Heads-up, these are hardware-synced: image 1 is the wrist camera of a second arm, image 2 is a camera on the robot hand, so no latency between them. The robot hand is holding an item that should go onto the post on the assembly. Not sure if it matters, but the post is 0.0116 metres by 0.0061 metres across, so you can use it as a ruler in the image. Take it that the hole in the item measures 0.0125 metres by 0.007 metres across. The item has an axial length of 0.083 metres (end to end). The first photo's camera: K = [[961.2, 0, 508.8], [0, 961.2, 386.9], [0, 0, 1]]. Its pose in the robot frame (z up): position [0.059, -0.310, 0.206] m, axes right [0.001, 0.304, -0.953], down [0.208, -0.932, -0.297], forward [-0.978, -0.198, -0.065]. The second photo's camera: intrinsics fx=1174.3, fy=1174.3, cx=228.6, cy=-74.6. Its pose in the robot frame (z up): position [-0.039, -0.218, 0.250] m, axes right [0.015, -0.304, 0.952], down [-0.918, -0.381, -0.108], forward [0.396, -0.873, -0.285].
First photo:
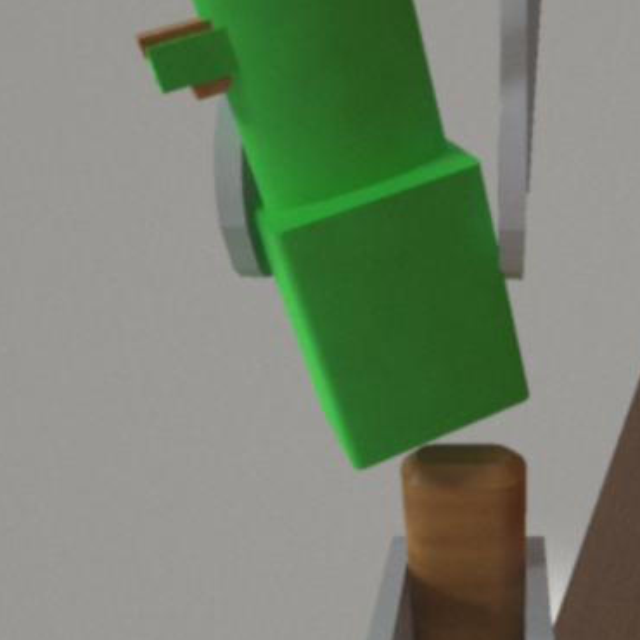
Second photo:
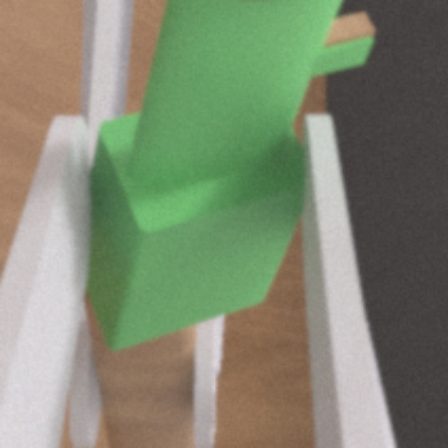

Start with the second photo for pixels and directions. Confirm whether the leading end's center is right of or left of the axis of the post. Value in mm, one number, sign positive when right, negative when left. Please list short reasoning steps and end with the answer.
Leading end at (168, 276), post at (138, 280)
Gap along the axis ≈ 4.0 mm
Pushed straight on, it lands at (170, 296)
Its miss has a component of 30.7 px right
Scale that way ≈ 9.86 px/mm
Offset = 30.7 / 9.86 = 3.1 mm
Answer: 3.1

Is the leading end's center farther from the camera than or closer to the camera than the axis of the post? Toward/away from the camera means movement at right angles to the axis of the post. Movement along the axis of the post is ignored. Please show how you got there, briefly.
The second photo: leading end at (168, 276), post at (138, 280)
The first photo: leading end at (425, 406), post at (463, 454)
Let g be the gap along the axis, d the offset away from the second photo's camera, and s the offset to the right in the second photo
s ≈ 3.1 mm
In the second photo it looks -0.1 mm out along the axis: 0.47 g + 0.88 d - 0.02 s = -0.1
In the first photo it looks 4.4 mm out along the axis: 0.79 g - 0.61 d - 0.05 s = 4.4
Solving: g = 4.1 mm, d = -2.2 mm
Answer: closer

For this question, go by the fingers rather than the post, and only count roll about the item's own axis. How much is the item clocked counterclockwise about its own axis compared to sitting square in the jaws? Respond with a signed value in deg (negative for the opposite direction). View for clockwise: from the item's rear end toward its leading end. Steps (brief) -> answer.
Across its leading end, its midline runs from (89, 301) to (243, 253)
Square in the fingers, that would run from (85, 268) to (250, 284)
So it's rolled about 24° counterclockwise
Answer: 24

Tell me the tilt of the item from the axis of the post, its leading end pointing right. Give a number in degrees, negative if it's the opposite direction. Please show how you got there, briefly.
Leading end at (168, 276)
30 mm back along its center line: (226, 97)
If it were straight, that would be at (157, 93)
The difference has a component of 68.3 px right
At about 12.35 px/mm, that's 68.3 / 12.35 = 5.5 mm
Its rear end leans asin(5.5 / 30) = 11° that way, so its leading end points left
Answer: -11

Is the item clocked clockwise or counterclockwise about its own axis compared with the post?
counterclockwise
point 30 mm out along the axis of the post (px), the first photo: (452, 129)
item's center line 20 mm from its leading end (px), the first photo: (365, 201)
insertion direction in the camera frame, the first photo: [0.00, 0.83, 0.55]
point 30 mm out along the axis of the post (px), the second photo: (120, 105)
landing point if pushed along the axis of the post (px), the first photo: (427, 442)
